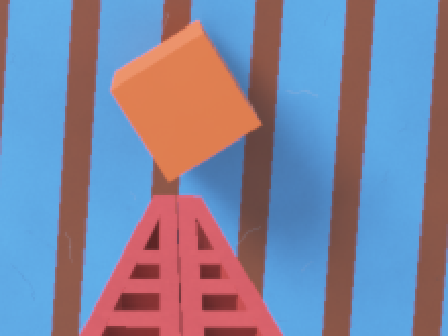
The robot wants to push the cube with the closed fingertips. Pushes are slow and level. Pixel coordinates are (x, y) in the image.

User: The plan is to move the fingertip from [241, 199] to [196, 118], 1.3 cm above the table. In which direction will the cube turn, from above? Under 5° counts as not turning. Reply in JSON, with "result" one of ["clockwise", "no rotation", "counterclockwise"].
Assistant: {"result": "no rotation"}
